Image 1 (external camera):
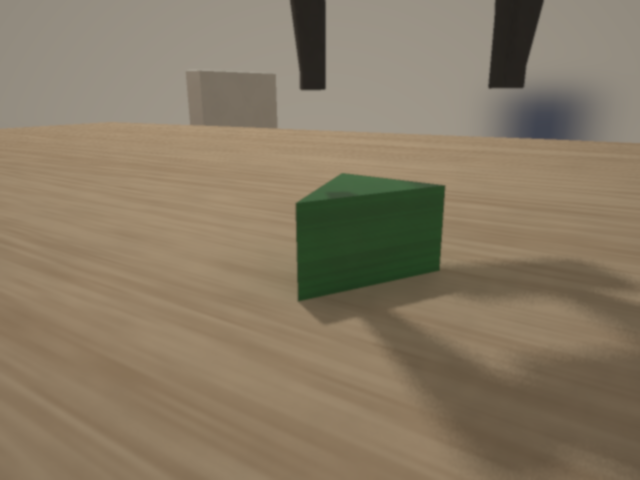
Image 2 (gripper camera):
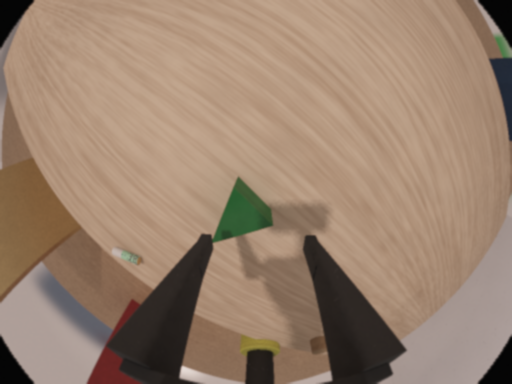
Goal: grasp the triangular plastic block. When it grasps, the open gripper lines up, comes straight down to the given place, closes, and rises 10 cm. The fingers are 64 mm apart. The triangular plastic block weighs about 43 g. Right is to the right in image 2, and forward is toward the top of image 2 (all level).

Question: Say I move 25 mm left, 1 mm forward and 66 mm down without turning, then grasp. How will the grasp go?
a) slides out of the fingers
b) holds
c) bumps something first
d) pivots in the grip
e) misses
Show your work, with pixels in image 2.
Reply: Open fingertips: (204, 202) and (265, 203)
Their height above the table: 3 mm
Way in: a finger hits the triangular plastic block at (266, 224).
Answer: c

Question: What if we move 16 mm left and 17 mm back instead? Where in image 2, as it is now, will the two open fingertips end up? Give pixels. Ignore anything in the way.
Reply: (196, 257) and (280, 261)

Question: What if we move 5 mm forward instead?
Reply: (212, 236) and (304, 237)

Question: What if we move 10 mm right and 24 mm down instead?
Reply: (231, 225) and (308, 225)

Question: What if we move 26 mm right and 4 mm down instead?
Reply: (249, 239) and (334, 237)
